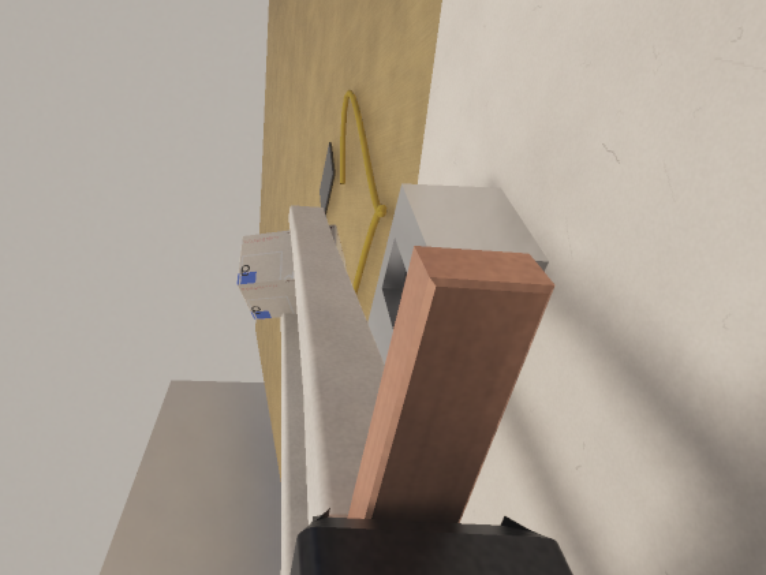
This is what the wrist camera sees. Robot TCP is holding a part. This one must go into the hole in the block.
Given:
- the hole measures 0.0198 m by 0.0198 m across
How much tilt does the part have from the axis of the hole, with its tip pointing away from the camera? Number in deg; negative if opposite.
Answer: -17

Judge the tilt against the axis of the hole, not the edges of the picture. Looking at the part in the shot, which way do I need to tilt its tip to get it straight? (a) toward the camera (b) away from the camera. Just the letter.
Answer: b

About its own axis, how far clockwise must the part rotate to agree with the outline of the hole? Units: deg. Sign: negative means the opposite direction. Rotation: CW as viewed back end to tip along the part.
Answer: -12

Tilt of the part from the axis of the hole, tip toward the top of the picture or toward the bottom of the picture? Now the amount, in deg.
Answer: Up, 8 degrees

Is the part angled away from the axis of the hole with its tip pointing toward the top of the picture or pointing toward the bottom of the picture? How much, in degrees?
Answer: Up, 8 degrees

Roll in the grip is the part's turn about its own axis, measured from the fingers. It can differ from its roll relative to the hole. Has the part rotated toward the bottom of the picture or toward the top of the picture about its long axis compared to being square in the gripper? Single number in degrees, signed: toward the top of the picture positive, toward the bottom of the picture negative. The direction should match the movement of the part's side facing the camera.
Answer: -22
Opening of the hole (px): (394, 285)
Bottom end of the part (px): (341, 267)
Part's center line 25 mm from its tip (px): (258, 277)
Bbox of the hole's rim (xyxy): [381, 236, 409, 334]
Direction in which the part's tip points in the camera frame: [0.96, -0.12, -0.25]
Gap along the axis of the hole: 15.0 mm
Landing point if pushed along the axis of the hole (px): (393, 269)
